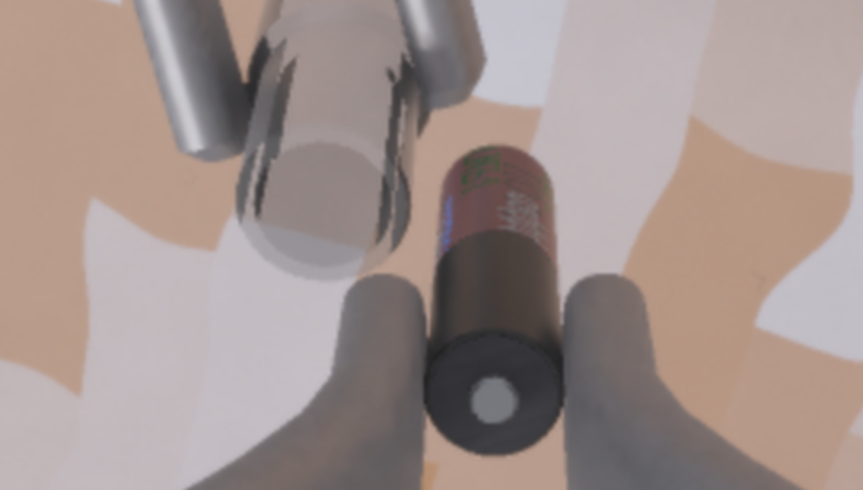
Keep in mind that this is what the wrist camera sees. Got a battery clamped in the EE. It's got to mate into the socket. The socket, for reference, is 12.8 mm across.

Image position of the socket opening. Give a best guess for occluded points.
x=323, y=205
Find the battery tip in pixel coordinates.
x=497, y=197
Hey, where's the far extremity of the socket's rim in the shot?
x=319, y=266
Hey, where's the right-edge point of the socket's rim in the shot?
x=392, y=210
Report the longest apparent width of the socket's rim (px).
139 px
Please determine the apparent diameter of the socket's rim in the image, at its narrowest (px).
123 px
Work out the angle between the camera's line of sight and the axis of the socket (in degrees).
26.5 degrees
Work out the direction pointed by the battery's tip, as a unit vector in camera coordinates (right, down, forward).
[0.01, -0.40, 0.92]
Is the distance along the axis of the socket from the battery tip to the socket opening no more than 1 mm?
Yes
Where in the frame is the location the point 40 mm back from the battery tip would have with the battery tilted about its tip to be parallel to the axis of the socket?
x=498, y=428
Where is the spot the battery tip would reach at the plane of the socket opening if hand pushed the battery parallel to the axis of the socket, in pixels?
x=497, y=194
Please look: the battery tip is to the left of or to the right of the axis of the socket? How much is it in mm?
Right, 15.9 mm
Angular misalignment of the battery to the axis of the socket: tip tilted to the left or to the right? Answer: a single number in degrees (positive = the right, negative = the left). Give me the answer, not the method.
1.0
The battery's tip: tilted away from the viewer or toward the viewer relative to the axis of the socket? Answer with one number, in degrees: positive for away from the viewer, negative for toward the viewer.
6.7
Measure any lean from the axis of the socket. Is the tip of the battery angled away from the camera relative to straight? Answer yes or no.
yes
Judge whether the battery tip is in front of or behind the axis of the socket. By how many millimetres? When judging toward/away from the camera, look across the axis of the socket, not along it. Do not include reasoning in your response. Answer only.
In front, 2.4 mm
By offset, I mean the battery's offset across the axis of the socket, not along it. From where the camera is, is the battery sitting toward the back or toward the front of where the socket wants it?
front
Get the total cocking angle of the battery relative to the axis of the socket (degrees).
6.8 degrees
